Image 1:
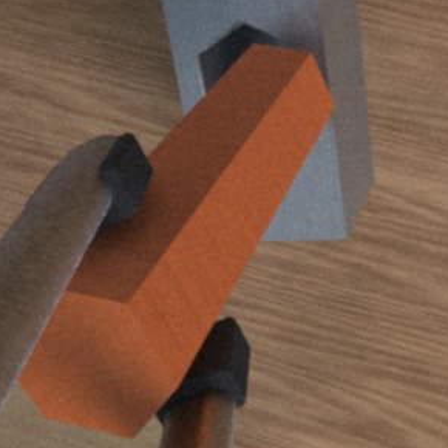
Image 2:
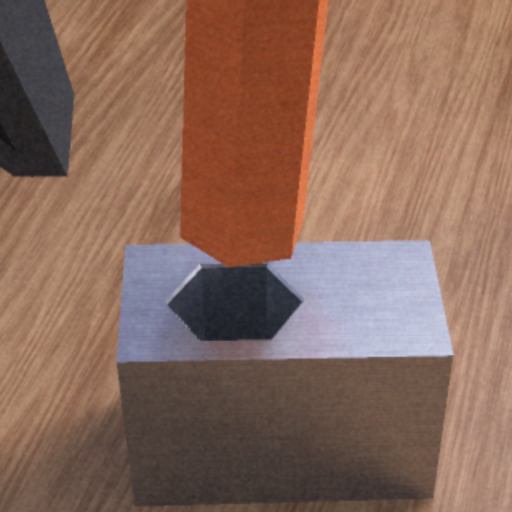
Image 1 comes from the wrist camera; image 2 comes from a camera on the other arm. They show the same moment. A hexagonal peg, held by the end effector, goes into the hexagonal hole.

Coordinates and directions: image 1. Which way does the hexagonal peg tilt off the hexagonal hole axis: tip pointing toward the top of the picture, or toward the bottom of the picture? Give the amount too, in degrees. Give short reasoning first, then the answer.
Tip at [278, 96]
50 mm back along its center line: [211, 189]
If it were straight, that would be at [207, 170]
The difference has a component of 19.1 px toward the bottom of the picture
At about 4.99 px/mm, that's 19.1 / 4.99 = 3.8 mm
Its rear end leans asin(3.8 / 50) = 4° that way, so its tip points toward the top of the picture
Answer: Up, 4 degrees

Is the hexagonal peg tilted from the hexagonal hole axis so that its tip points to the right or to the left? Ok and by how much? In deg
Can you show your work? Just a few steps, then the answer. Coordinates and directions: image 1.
Tip at [278, 96]
50 mm back along its center line: [211, 189]
If it were straight, that would be at [207, 170]
The difference has a component of 2.3 px to the right
At about 5.06 px/mm, that's 2.3 / 5.06 = 0.5 mm
Its rear end leans asin(0.5 / 50) = 1° that way, so its tip points to the left
Answer: Left, 1 degree

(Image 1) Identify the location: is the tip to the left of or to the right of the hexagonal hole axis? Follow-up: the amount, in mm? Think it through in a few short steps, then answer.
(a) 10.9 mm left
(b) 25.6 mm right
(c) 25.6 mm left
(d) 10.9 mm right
Tip at [278, 96], hexagonal hole at [248, 79]
Gap along the axis ≈ 10.6 mm
Pushed straight in, it lands at [290, 84]
Its miss has a component of 42.0 px to the right
Scale that way ≈ 3.87 px/mm
Offset = 42.0 / 3.87 = 10.9 mm
Answer: d

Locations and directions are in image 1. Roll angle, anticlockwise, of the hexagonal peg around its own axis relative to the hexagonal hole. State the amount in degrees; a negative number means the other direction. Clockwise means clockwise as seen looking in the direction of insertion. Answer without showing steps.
16
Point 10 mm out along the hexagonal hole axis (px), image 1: [235, 90]
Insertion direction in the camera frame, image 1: [0.25, -0.46, 0.85]
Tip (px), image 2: [242, 229]
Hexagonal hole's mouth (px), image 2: [234, 300]
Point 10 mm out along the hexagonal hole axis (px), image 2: [233, 262]
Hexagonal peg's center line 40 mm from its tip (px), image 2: [255, 53]
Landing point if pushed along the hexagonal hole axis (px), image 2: [243, 269]

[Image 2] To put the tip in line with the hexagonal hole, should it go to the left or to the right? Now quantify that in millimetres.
Left, 2.0 mm

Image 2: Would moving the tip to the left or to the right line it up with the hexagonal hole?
Left
